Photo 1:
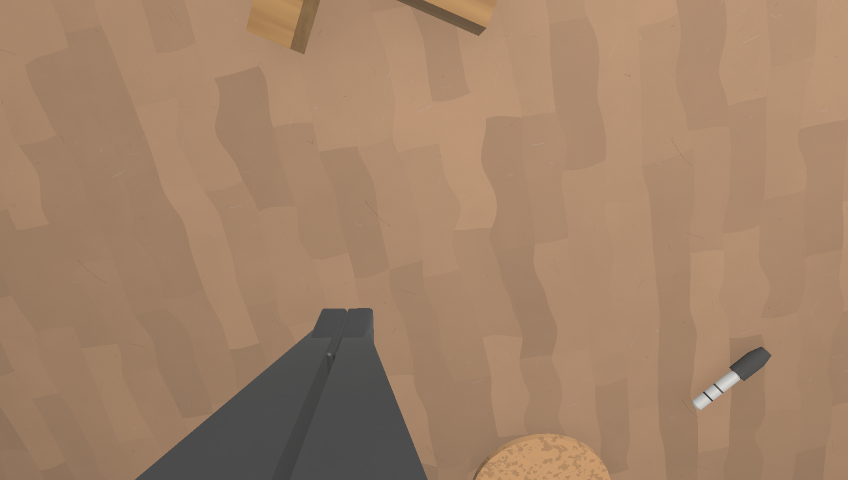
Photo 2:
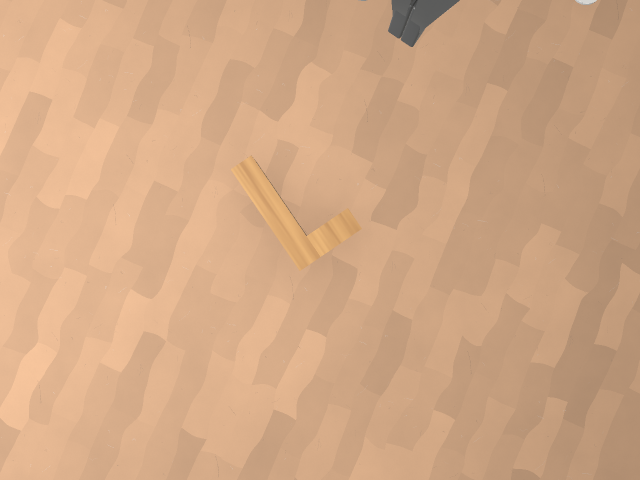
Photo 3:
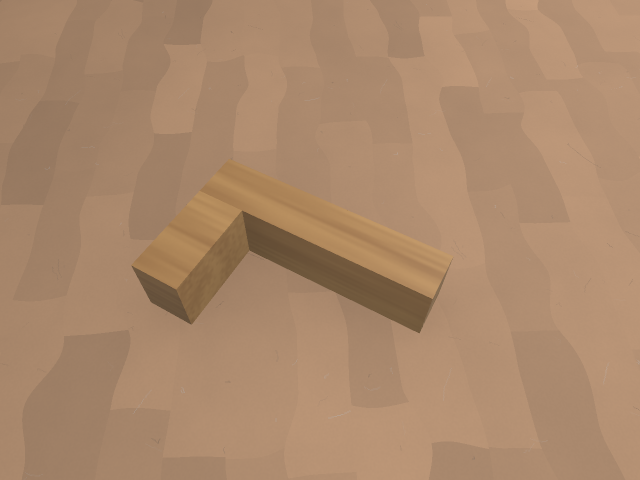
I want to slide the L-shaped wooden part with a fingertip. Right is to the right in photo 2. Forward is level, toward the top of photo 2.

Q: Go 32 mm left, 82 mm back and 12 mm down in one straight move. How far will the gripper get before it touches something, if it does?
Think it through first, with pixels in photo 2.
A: Path of the gripper's tip: (406, 30) to (347, 180)
Height above the table: 95 mm to 83 mm
Nothing is in the way.
Answer: All the way
